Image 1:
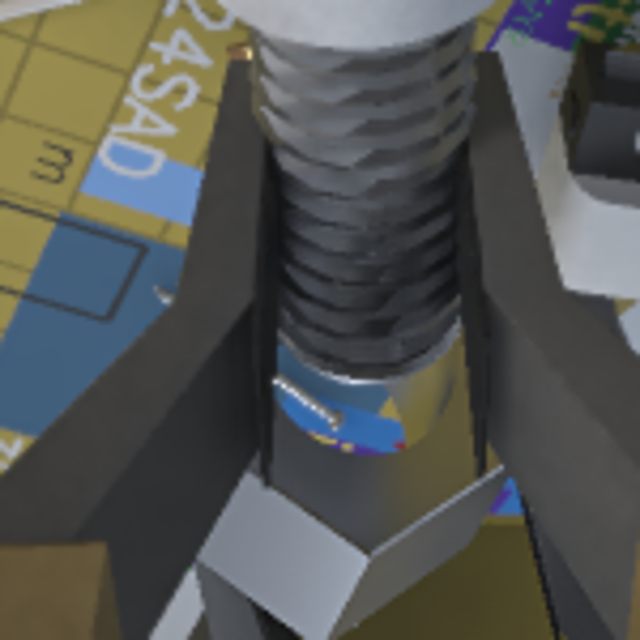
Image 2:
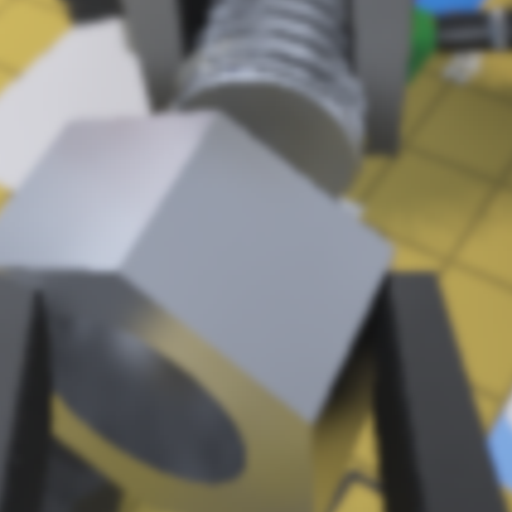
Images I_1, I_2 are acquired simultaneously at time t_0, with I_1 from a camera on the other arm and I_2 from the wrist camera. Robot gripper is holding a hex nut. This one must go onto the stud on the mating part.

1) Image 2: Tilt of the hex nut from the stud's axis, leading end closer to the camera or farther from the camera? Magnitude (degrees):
closer, 11°

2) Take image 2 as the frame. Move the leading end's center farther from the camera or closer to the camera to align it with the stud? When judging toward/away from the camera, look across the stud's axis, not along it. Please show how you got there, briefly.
Image 2: leading end at (230, 242), stud at (260, 152)
Image 1: leading end at (357, 344), stud at (369, 293)
Let g be the gap along the axis, d the offset away from image 2's camera, and s the offset to the right in image 2
s ≈ -0.8 mm
In image 2 it looks 8.4 mm out along the axis: 0.7 g + 0.71 d = 8.4
In image 1 it looks 4.4 mm out along the axis: 0.64 g - 0.75 d - 0.18 s = 4.4
Solving: g = 9.5 mm, d = 2.4 mm
Final answer: closer

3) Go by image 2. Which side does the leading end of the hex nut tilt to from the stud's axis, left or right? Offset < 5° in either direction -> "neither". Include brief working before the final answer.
Leading end at (230, 242)
10 mm back along its center line: (177, 332)
If it were straight, that would be at (208, 331)
The difference has a component of 30.4 px left
At about 11.67 px/mm, that's 30.4 / 11.67 = 2.6 mm
Its tail end leans asin(2.6 / 10) = 15° that way, so its leading end points right
Final answer: right

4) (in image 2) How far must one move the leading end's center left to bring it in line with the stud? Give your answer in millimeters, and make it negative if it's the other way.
-0.8
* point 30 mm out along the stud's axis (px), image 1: (375, 503)
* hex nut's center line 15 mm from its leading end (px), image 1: (318, 427)
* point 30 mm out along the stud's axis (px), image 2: (197, 425)
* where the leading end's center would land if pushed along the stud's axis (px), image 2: (247, 168)
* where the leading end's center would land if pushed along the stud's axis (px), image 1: (355, 274)
